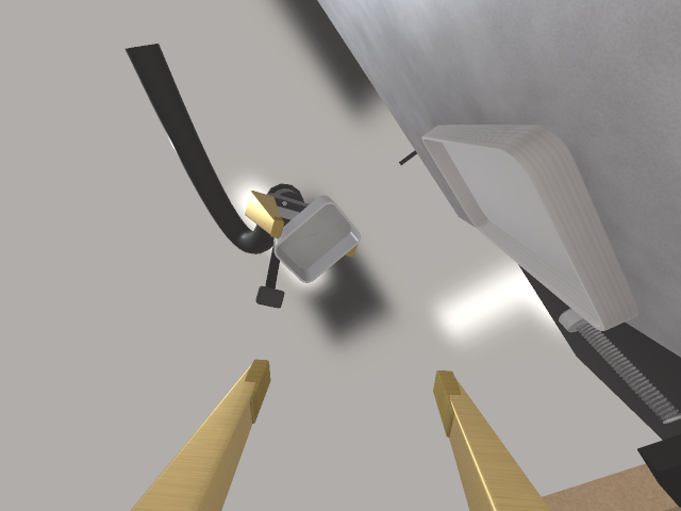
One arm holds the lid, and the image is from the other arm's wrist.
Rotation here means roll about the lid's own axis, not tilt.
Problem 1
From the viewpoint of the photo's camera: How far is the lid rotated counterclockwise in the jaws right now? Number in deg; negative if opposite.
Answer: -32
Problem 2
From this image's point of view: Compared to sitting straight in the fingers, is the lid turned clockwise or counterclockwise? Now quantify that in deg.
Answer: Clockwise, 32°
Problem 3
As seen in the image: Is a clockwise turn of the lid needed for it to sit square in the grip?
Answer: No
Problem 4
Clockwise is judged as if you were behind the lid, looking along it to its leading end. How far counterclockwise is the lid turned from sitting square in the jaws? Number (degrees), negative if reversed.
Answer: 32
